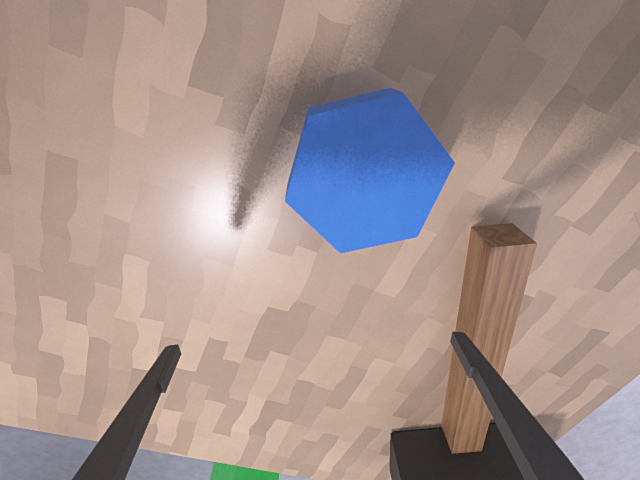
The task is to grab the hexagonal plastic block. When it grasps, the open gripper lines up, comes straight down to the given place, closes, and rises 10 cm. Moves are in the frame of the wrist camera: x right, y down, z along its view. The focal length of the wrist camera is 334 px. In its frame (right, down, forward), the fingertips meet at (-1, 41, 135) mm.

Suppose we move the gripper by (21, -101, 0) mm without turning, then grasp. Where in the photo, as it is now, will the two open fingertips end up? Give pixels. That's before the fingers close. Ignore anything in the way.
(231, 95) and (501, 87)

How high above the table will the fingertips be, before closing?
11 mm

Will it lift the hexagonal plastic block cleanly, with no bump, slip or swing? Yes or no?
No
